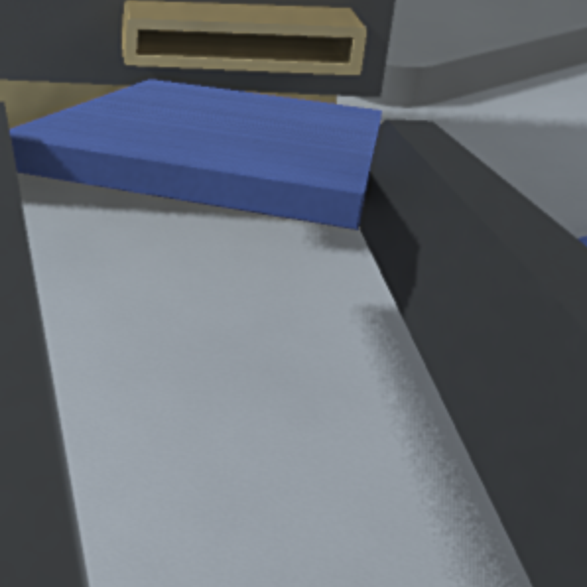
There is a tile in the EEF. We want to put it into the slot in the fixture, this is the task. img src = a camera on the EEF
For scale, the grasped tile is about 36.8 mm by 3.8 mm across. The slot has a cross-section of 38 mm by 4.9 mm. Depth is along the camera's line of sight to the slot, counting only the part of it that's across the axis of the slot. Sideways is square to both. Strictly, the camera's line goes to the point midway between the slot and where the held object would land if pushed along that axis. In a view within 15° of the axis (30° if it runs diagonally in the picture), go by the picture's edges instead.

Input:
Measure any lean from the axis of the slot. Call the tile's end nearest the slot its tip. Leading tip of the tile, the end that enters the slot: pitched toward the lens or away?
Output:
Away
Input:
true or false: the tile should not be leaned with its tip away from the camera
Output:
true
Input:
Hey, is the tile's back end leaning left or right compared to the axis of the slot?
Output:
left
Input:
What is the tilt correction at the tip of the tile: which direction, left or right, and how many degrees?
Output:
Left, 6.9°
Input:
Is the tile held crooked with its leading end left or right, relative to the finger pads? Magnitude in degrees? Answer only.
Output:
20.8° right
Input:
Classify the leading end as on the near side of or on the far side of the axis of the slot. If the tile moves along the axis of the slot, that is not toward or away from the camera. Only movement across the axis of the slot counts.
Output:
far side
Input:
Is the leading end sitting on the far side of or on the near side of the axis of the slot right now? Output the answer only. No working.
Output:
far side
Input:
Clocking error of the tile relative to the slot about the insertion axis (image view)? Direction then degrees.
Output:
CW 2.2 deg
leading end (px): (260, 105)
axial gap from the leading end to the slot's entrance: 27 mm
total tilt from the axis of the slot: 19.6°
